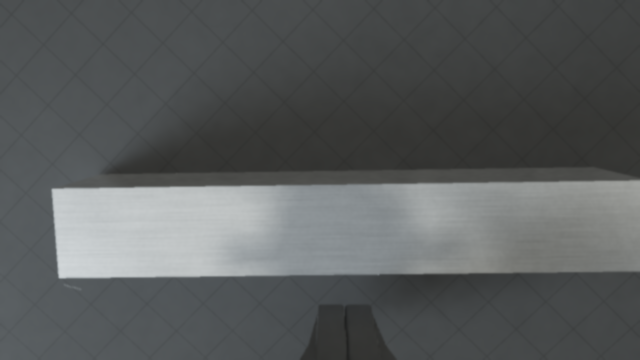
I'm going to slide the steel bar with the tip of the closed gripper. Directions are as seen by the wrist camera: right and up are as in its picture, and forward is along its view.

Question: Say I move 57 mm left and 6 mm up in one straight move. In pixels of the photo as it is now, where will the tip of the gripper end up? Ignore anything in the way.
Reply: (139, 304)

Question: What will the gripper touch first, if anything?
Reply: Nothing

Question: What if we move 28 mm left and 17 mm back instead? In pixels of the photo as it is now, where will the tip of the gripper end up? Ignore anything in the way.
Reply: (232, 344)
